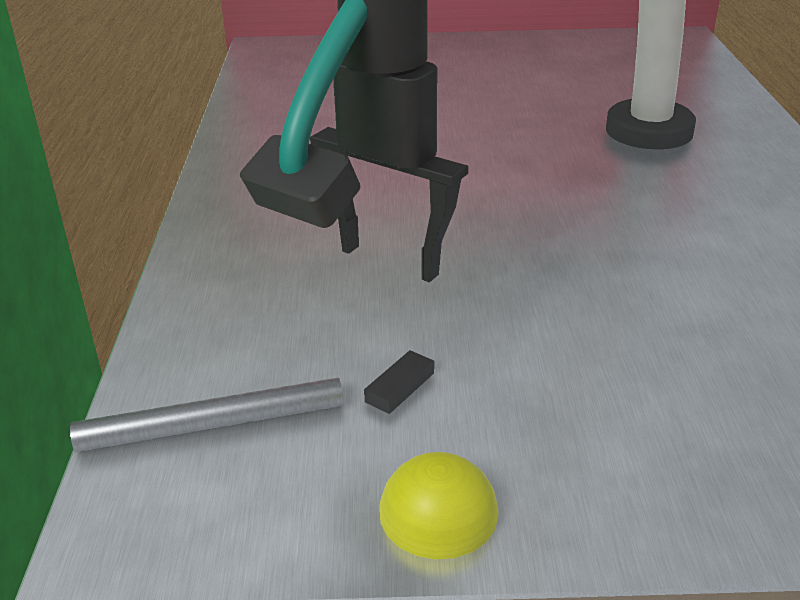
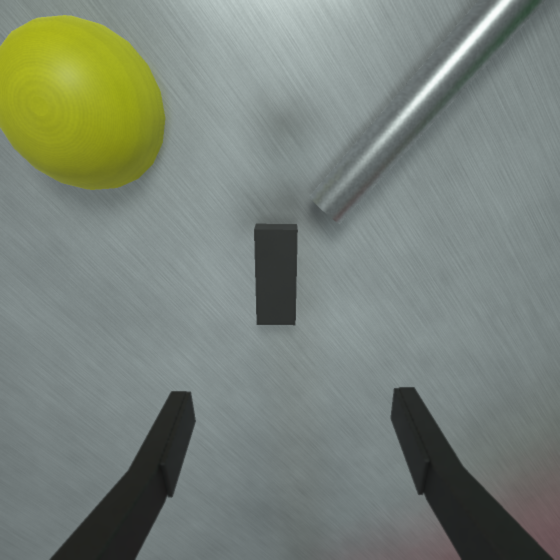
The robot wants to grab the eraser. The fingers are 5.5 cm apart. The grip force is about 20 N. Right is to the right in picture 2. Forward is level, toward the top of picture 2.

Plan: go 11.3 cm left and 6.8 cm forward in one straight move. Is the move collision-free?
Yes.
